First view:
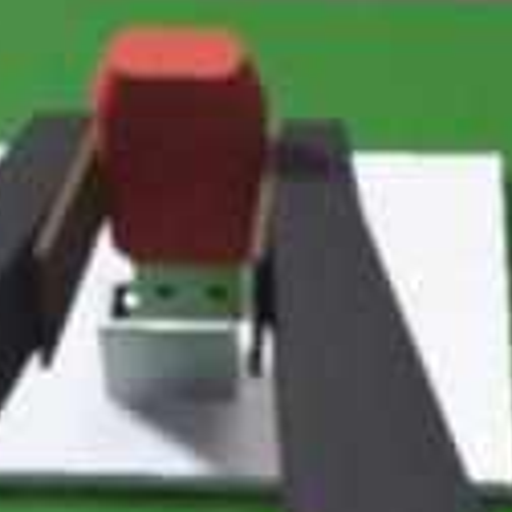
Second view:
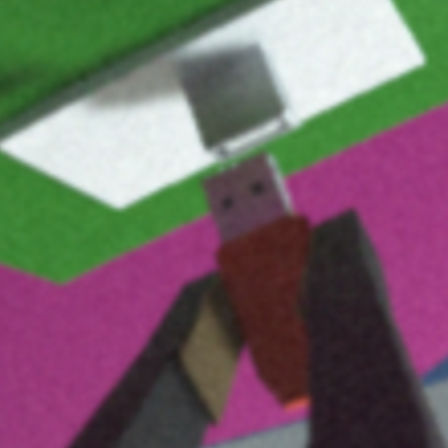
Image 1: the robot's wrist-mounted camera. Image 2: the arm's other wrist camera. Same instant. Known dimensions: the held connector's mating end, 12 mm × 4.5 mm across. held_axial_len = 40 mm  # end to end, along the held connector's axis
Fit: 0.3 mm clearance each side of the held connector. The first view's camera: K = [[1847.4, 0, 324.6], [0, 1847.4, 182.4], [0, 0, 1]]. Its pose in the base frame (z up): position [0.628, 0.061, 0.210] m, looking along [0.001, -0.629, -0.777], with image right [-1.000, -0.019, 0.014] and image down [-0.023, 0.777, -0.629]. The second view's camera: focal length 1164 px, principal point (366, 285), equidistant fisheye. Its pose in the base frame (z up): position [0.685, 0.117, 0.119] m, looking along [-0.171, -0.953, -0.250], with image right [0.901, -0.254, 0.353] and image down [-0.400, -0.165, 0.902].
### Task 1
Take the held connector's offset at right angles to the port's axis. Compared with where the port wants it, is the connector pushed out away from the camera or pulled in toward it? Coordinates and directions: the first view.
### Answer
Pulled in
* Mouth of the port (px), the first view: (167, 302)
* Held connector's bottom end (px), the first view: (194, 305)
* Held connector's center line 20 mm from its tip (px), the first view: (186, 188)
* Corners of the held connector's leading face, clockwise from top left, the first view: (140, 286), (251, 290), (249, 324), (136, 321)
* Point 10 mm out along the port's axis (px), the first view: (162, 248)
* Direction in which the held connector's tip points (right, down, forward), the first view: [-0.01, 0.63, 0.78]
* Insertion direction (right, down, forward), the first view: [-0.01, 0.63, 0.78]
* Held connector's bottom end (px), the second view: (236, 168)
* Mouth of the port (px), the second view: (253, 139)
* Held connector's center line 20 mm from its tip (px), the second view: (276, 279)
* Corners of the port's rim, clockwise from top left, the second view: (214, 151), (281, 118), (291, 127), (225, 159)
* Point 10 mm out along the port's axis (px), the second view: (272, 191)
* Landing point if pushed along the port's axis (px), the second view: (226, 141)
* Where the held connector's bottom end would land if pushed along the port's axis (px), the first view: (196, 332)
